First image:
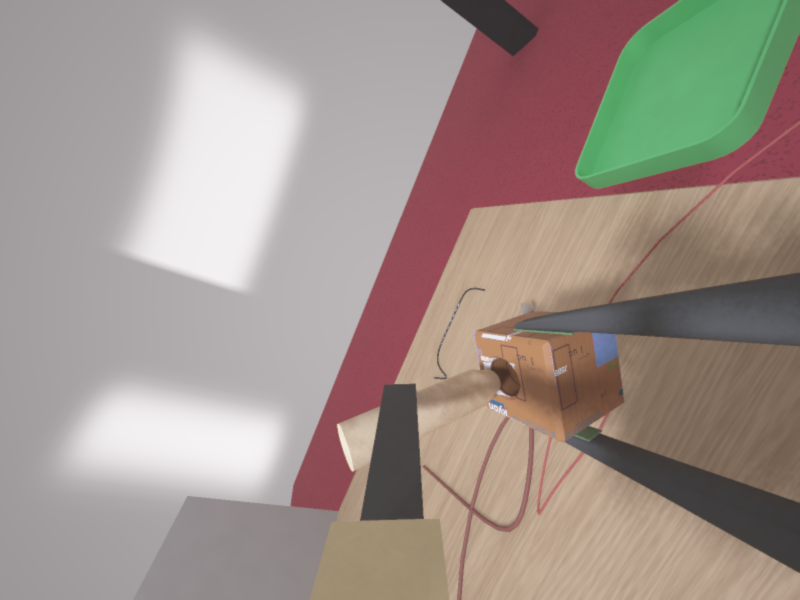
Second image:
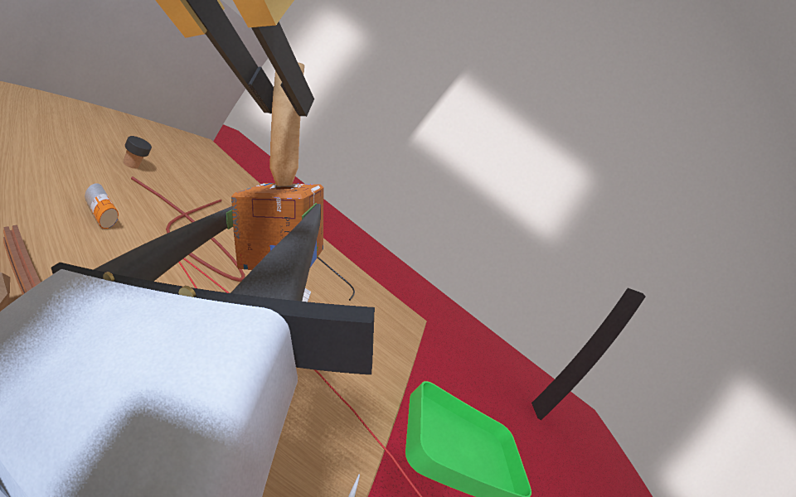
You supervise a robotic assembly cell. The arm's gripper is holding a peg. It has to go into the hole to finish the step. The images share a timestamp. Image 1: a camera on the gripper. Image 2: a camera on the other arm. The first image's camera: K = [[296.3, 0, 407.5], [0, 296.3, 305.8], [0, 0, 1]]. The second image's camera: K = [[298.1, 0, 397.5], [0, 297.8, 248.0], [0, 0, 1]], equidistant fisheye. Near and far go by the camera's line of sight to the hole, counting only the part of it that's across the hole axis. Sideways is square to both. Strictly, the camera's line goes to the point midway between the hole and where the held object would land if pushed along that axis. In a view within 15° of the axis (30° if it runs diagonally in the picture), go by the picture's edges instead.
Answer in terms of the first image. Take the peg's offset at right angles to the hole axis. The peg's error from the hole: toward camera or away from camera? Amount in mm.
Away from camera, 7.2 mm.
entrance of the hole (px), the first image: [502, 378]
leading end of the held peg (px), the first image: [493, 380]
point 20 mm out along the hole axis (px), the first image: [469, 393]
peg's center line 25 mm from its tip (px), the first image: [452, 398]
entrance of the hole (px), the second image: [284, 186]
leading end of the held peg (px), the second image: [284, 184]
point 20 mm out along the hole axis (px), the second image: [284, 153]
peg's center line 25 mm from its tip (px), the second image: [284, 145]
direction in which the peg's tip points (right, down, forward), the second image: [-0.07, 0.94, 0.32]
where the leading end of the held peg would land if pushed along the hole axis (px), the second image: [284, 185]
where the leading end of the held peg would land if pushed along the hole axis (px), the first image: [493, 379]
